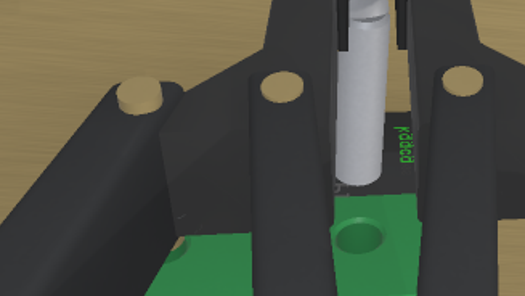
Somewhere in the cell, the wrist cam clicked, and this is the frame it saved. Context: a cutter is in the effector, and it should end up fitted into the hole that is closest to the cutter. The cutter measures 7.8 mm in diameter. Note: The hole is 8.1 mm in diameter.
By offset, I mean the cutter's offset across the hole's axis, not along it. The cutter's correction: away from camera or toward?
Away from the camera.
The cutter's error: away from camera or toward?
Toward the camera.
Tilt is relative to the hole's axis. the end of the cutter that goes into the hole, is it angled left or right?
left
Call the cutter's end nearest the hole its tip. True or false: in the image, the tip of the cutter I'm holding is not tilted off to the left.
False
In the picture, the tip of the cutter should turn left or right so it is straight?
right
